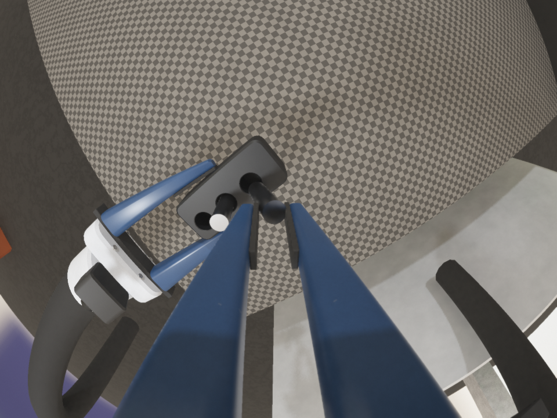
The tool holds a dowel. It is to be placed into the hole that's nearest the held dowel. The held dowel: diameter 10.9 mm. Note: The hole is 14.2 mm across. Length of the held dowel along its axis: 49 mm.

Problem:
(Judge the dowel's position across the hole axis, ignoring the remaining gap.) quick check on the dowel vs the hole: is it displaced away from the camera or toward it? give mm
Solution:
away from the camera, 2.7 mm
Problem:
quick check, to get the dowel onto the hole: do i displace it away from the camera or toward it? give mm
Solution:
toward the camera, 2.7 mm
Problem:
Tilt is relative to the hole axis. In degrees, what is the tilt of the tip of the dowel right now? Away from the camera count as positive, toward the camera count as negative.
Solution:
+10°
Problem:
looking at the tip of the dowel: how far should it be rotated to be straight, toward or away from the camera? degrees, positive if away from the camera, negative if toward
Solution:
-10°
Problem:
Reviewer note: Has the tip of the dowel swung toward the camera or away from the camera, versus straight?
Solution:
The tip has swung 10° away from the camera.
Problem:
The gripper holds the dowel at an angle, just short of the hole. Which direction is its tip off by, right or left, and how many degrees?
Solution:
Left, 10 degrees
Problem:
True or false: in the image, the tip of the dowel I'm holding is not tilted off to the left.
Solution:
False
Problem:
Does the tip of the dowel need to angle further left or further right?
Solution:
Further right
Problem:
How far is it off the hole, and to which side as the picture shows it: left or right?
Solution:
4.3 mm to the right
